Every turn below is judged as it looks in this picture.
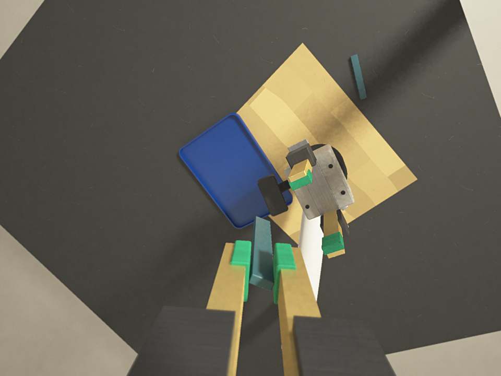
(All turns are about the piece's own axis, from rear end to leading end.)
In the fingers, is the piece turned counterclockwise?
No
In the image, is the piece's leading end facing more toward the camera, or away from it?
Away
